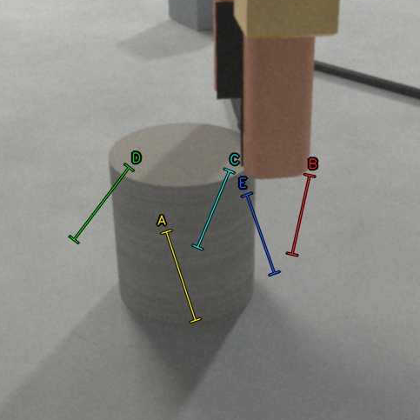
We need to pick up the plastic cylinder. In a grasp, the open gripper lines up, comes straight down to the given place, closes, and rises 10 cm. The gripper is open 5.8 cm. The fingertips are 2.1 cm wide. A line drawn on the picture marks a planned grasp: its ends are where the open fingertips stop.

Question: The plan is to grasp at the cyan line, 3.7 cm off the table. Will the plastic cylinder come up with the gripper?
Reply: Yes.
